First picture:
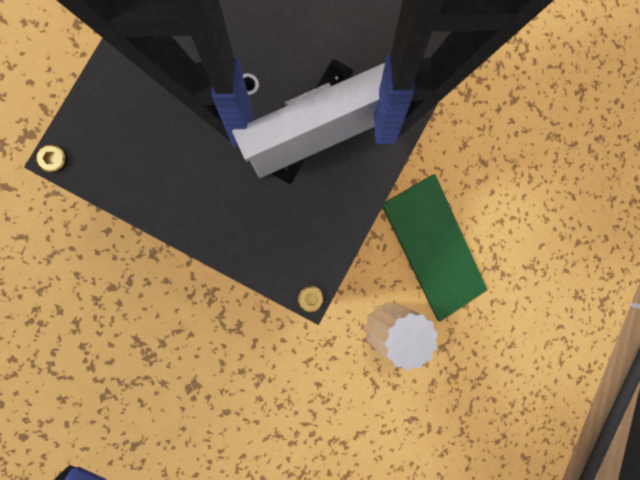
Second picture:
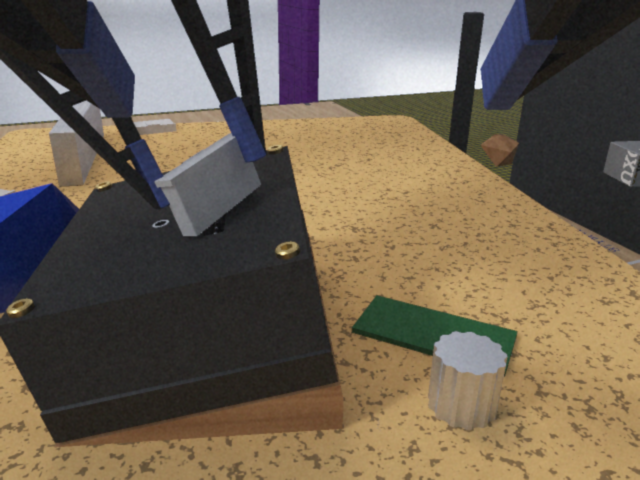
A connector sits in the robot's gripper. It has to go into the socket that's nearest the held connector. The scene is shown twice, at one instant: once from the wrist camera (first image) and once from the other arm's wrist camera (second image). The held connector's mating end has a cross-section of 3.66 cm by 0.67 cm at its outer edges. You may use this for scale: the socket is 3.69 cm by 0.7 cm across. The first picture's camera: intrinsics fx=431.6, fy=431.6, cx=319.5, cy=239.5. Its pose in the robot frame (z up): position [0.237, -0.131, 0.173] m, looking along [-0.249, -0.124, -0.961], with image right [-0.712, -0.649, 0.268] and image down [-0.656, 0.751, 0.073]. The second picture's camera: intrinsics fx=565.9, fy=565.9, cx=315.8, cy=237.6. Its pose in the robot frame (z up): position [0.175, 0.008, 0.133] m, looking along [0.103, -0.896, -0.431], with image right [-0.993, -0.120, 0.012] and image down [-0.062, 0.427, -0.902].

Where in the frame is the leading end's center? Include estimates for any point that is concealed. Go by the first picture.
(316, 139)
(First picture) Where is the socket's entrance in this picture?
(312, 120)
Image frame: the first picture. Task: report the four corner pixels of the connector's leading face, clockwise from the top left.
(249, 156), (371, 101), (382, 123), (259, 178)
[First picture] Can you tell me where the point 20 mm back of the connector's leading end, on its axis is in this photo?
(315, 110)
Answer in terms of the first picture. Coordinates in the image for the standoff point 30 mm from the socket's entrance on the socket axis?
(323, 77)
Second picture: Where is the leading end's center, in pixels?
(224, 209)
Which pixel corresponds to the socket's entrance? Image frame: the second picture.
(216, 211)
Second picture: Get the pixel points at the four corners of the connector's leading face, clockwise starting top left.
(182, 237), (248, 185), (262, 184), (197, 236)
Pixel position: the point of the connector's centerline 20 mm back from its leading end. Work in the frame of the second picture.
(202, 155)
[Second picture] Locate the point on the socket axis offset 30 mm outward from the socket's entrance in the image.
(192, 128)
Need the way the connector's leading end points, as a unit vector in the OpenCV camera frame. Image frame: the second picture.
[0.30, 0.86, 0.42]
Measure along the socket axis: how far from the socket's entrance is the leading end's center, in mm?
2 mm
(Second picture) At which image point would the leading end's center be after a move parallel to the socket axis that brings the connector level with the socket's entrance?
(226, 214)
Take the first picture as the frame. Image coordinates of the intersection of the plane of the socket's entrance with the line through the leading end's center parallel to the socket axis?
(315, 141)
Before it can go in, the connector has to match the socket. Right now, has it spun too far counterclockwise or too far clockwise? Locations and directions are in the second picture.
clockwise
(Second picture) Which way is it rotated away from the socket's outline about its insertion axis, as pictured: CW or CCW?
CW
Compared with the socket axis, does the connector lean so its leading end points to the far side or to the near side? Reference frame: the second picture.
Near side
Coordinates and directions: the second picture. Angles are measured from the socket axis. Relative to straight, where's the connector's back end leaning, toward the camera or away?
It's leaning away from the camera.
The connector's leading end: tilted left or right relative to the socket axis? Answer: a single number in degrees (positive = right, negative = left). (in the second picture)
6
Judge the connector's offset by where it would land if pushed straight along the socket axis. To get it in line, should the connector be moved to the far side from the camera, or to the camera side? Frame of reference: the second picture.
To the far side from the camera, 5 mm.
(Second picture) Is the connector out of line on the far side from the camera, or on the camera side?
On the camera side, 5 mm.
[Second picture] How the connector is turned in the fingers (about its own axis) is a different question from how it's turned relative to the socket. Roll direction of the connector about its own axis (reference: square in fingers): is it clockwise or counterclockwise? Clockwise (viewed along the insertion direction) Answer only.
Counterclockwise
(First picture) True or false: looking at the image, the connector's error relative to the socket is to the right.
True
